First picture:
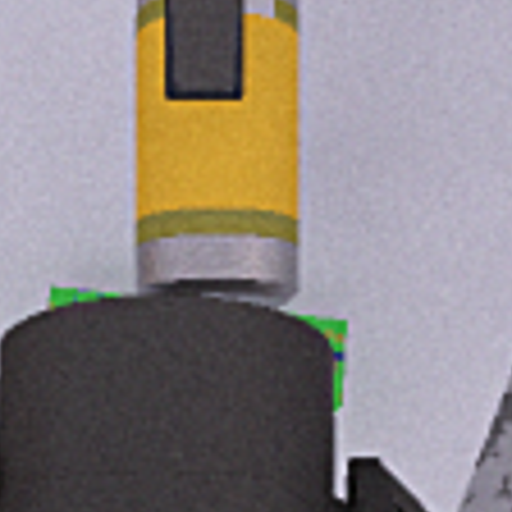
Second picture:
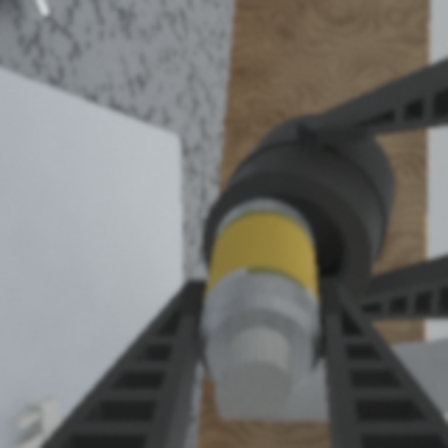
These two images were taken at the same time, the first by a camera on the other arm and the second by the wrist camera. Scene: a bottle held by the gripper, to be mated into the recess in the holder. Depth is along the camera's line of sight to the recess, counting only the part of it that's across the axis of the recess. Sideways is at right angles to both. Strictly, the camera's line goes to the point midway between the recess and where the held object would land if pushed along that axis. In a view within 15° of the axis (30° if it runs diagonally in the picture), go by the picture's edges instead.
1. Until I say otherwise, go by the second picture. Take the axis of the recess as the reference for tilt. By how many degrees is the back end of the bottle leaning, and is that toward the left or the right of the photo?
12°, toward the right.

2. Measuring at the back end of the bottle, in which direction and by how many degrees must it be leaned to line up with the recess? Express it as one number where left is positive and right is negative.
+12°

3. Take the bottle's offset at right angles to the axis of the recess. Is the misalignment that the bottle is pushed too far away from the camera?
No

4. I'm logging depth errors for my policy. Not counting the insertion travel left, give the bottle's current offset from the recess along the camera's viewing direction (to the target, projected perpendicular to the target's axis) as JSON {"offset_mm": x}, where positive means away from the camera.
{"offset_mm": -5.5}

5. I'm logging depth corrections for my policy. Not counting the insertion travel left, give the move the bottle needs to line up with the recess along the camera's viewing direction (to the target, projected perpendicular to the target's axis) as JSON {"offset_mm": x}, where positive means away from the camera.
{"offset_mm": 5.5}

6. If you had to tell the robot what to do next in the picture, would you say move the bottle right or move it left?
I'd say move it right.
